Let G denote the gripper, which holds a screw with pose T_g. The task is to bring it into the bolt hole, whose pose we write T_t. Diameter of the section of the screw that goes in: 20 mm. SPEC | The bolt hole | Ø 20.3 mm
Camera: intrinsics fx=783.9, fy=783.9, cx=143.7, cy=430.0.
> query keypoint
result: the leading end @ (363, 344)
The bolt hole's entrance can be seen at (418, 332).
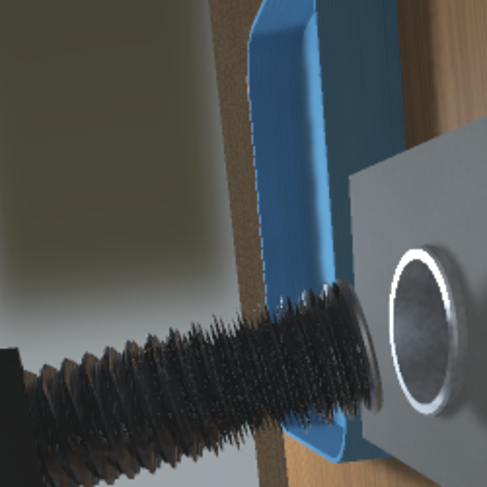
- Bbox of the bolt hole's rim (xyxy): [392, 259, 448, 404]
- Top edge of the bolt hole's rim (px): (412, 259)
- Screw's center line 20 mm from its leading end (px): (223, 383)
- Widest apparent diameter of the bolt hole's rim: 145 px
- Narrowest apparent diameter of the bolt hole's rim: 55 px
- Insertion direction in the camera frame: [0.99, -0.11, 0.02]
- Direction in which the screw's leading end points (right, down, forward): [0.95, -0.26, -0.16]
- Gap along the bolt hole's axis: 8.1 mm
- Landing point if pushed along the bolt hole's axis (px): (421, 338)

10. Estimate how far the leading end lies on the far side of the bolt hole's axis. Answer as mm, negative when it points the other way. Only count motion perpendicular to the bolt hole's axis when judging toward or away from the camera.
-1.0

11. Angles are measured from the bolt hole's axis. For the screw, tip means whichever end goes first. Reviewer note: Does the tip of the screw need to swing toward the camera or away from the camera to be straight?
The tip needs to swing 10° away from the camera.

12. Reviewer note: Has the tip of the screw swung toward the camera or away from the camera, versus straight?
The tip has swung 10° toward the camera.

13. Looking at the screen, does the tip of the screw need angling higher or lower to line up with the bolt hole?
Lower

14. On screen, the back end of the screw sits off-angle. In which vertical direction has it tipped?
Down
